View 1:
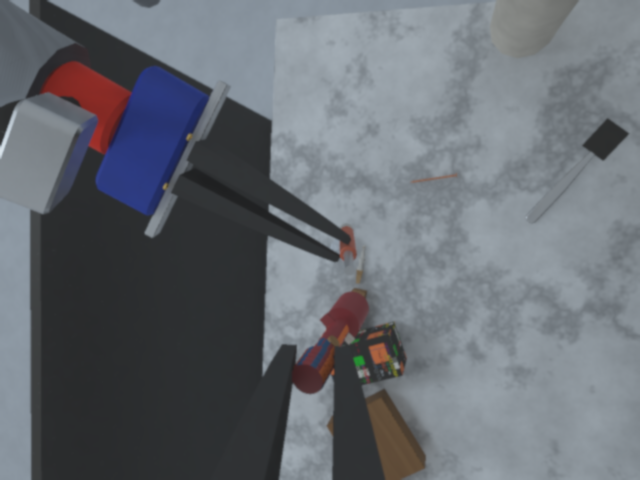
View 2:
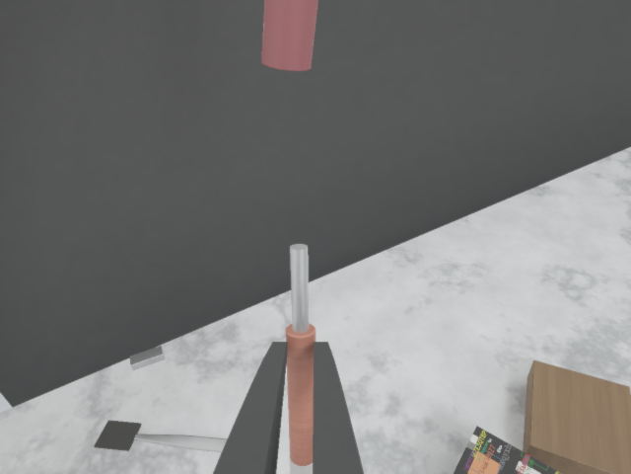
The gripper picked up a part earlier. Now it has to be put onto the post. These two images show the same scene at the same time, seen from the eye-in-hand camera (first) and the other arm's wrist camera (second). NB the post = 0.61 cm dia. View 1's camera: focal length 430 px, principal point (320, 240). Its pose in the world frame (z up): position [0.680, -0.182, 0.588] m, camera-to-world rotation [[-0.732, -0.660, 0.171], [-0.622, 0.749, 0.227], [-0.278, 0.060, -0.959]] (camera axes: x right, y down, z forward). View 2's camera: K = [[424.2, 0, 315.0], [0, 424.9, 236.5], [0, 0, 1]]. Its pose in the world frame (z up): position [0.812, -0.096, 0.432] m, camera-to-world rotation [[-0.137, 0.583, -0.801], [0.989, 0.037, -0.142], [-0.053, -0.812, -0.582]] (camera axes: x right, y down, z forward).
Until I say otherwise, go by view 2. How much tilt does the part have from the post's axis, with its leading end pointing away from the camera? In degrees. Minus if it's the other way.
15
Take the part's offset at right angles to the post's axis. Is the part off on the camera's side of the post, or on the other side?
the camera's side
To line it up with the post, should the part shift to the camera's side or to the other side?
the other side
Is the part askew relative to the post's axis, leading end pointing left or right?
Left
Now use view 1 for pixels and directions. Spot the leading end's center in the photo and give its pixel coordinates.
(353, 306)
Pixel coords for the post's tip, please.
(349, 270)
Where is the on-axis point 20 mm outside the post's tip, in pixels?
(350, 282)
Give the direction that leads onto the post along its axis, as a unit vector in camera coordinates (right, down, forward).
[0.04, -0.26, 0.96]
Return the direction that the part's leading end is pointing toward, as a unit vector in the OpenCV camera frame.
[0.31, -0.24, 0.92]
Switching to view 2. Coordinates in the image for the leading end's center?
(286, 65)
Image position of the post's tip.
(298, 246)
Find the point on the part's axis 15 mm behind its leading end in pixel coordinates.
(290, 9)
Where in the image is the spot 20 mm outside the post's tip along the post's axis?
(297, 189)
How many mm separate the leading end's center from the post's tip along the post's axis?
57.6 mm
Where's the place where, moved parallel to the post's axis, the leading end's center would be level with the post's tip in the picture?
(291, 248)
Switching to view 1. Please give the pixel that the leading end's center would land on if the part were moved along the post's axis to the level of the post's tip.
(349, 265)
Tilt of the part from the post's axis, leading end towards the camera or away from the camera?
Away
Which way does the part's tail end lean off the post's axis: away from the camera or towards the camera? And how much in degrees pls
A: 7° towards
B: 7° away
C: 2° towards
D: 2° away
C
